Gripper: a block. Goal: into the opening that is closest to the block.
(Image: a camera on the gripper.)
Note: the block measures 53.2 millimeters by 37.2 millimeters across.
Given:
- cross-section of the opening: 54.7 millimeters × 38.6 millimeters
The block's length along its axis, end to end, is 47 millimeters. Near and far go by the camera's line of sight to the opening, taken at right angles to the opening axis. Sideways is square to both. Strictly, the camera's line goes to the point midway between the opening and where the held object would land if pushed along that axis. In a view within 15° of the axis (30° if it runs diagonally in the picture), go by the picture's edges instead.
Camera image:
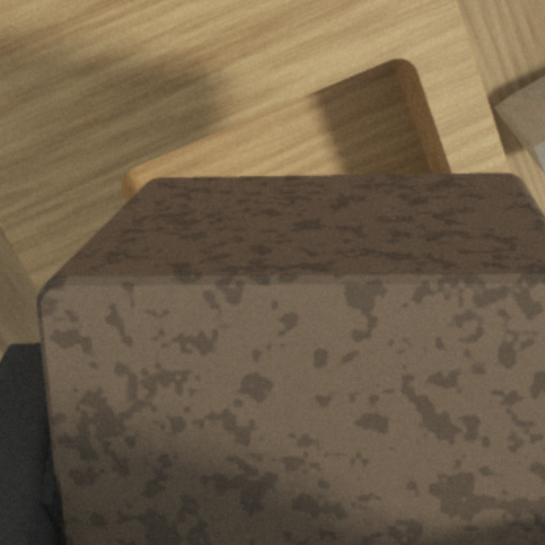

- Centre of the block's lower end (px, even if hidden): (333, 301)
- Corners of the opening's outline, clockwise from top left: (113, 176), (410, 51), (476, 243), (203, 356)
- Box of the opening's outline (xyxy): [113, 51, 476, 356]
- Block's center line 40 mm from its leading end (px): (316, 425)
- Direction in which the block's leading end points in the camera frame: [0.08, -0.29, 0.95]
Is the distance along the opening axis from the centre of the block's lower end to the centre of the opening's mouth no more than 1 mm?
No
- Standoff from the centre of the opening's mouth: 39 mm
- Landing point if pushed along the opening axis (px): (296, 207)
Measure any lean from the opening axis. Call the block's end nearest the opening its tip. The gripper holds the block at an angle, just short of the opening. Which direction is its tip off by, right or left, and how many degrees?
Right, 9 degrees
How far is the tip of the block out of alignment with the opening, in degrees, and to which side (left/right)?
9 degrees, right
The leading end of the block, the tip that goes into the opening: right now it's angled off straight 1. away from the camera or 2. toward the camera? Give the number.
1
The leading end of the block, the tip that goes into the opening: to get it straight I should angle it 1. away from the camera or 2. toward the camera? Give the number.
2
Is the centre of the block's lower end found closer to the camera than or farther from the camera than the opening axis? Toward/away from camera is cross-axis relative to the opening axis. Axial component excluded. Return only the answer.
Closer
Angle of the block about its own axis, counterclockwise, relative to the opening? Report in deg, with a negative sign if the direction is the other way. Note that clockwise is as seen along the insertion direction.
-20
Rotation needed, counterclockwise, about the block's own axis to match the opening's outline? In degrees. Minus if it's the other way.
20
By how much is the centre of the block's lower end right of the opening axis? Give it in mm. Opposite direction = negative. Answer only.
-1
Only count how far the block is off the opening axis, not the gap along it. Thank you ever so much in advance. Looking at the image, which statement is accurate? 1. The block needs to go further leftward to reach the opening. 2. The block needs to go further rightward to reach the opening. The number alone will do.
2
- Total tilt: 14°
